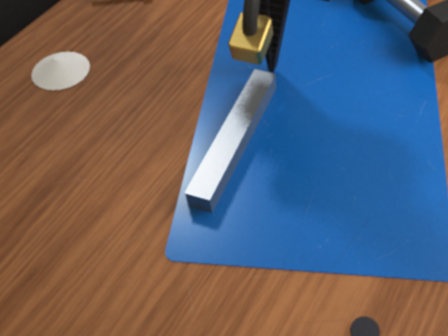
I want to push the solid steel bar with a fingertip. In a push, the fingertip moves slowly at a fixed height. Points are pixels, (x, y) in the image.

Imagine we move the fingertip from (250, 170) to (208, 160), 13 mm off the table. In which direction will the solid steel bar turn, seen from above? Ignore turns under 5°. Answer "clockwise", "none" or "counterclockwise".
clockwise
